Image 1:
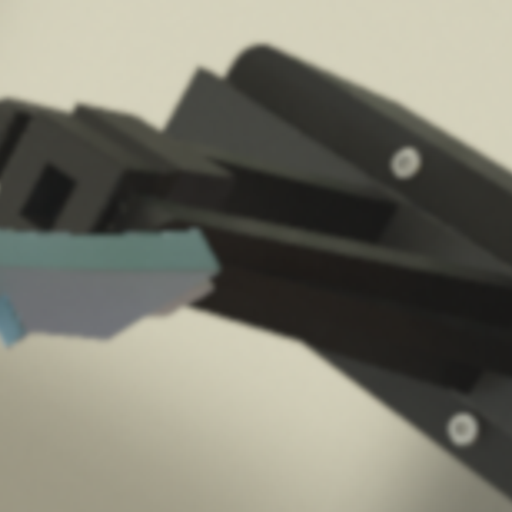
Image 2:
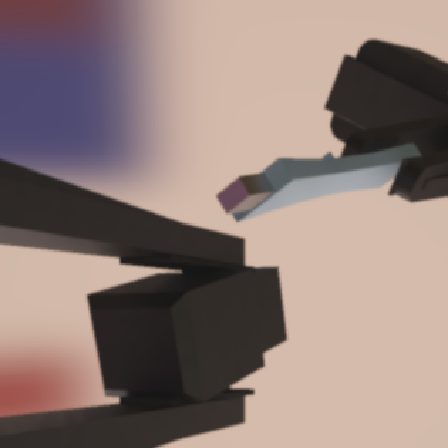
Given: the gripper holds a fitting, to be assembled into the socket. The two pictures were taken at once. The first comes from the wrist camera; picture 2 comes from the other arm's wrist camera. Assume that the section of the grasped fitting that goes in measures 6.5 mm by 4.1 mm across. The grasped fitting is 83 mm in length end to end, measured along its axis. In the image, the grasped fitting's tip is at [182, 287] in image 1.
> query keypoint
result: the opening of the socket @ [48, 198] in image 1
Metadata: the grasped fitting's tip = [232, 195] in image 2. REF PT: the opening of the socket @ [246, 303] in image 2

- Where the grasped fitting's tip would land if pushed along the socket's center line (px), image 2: [231, 195]
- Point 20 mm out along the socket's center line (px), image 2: [295, 282]
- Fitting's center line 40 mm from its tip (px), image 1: [18, 284]
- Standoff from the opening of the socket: 0.0002 m
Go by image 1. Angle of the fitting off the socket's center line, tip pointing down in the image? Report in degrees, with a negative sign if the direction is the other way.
0
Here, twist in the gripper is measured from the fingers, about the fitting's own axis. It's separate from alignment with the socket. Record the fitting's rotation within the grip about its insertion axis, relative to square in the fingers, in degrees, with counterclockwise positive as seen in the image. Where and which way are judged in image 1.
+31°
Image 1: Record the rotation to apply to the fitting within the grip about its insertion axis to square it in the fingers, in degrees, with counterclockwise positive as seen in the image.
-31°
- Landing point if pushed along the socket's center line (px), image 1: [183, 287]
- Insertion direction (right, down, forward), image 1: [0.45, 0.00, 0.90]
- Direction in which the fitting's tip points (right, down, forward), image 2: [-0.44, 0.25, -0.86]
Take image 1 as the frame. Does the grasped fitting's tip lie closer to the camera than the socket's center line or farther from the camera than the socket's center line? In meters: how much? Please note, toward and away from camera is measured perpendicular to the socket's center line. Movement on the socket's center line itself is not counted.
Closer, 0.0176 m
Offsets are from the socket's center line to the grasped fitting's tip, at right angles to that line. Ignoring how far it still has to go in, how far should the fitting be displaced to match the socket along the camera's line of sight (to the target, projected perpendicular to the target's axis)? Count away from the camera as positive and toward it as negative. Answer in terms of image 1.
+17.6 mm
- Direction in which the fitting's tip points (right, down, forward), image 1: [0.44, 0.00, 0.90]
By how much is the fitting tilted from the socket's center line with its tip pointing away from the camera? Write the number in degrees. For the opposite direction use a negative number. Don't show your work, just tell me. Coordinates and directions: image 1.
0
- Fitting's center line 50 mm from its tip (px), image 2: [346, 174]
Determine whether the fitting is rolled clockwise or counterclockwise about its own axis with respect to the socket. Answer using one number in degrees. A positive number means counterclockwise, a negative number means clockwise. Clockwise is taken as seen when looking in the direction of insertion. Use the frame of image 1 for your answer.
-28
